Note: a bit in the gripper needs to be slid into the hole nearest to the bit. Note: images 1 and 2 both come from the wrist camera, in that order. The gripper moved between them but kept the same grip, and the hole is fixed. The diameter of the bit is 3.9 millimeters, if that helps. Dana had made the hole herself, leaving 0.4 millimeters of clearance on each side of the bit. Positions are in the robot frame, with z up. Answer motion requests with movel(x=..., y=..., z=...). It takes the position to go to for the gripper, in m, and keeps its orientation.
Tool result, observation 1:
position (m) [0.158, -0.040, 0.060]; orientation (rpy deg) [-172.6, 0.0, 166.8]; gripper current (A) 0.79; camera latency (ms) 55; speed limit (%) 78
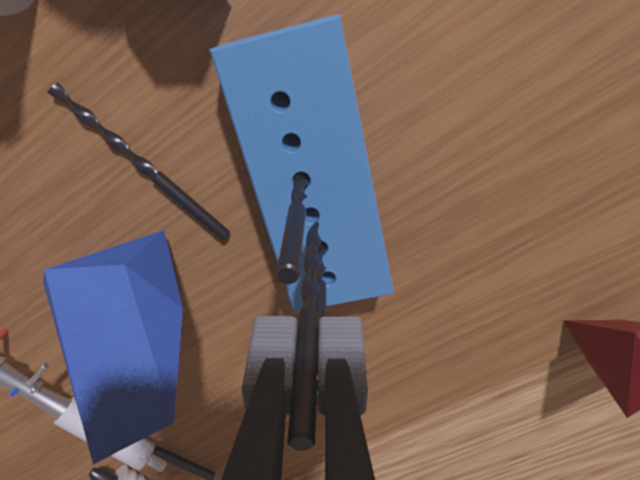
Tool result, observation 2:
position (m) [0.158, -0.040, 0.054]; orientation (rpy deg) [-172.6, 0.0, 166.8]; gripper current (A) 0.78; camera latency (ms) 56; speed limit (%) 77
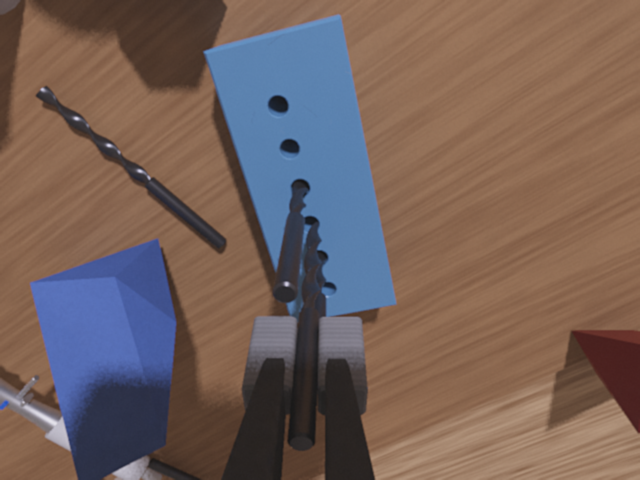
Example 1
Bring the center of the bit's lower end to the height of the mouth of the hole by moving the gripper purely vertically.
movel(x=0.158, y=-0.040, z=0.053)

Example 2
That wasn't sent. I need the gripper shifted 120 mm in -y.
movel(x=0.158, y=-0.160, z=0.054)
